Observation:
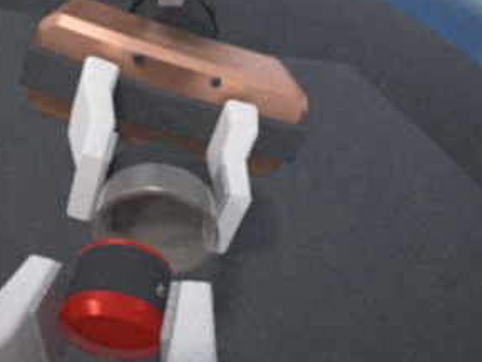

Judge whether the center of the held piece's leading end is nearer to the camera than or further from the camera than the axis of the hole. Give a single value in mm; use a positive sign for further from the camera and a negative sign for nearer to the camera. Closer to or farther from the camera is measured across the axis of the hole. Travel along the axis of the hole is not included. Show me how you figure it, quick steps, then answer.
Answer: Leading end at (125, 266), hole at (155, 236)
Gap along the axis ≈ 9.7 mm
Pushed straight in, it lands at (129, 240)
Its miss has a component of 7.1 px further from the camera
Scale that way ≈ 2.66 px/mm
Offset = 7.1 / 2.66 = 2.7 mm
So: 2.7
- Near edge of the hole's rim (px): (160, 199)
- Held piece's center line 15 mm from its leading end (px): (117, 312)
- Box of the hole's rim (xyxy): [105, 199, 206, 269]
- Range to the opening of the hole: 11.4 cm
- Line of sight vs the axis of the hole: 43°
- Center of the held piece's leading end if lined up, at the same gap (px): (154, 262)
